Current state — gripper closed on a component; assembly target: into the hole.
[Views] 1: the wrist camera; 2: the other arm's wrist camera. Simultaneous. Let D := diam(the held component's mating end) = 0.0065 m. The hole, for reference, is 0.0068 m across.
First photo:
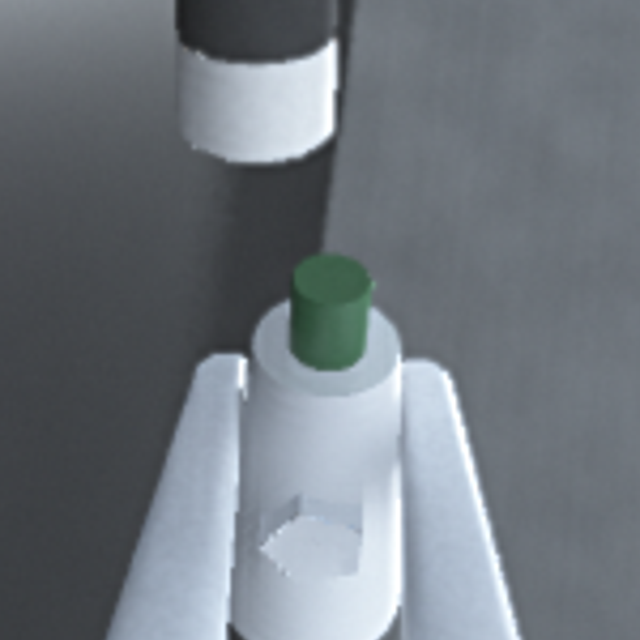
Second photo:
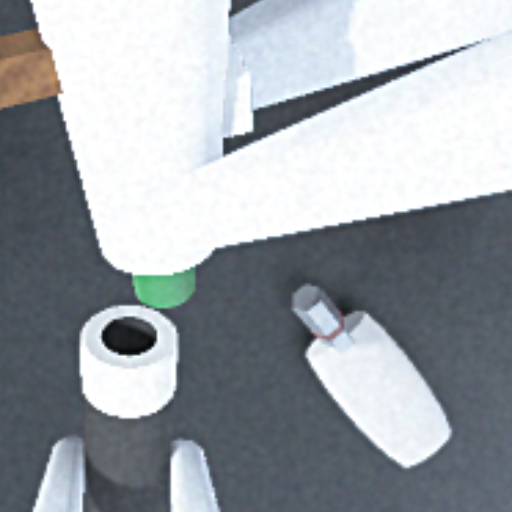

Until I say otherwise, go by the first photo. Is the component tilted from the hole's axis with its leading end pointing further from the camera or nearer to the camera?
nearer
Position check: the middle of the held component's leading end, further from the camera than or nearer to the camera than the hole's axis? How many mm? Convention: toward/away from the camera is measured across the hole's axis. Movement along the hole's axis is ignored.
2.4 mm nearer
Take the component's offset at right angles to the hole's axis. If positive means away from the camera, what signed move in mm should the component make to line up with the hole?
+2.4 mm
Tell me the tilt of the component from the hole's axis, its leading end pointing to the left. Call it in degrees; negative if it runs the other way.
-2
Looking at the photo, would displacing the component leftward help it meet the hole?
Yes
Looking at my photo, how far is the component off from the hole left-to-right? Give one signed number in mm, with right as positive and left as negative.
+6.2 mm
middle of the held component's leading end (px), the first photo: [332, 278]
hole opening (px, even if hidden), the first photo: [255, 126]
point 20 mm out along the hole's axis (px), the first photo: [254, 337]
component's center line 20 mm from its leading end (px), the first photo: [319, 451]
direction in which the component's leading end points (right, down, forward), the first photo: [0.04, -0.82, -0.57]
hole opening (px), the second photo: [129, 335]
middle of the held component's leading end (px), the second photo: [165, 288]
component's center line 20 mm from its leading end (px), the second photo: [146, 127]
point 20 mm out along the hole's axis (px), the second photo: [130, 200]
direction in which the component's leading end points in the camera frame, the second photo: [0.13, 0.75, 0.65]
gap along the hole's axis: 12.3 mm
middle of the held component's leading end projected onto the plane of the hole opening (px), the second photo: [161, 368]
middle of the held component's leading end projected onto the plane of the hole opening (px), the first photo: [336, 143]
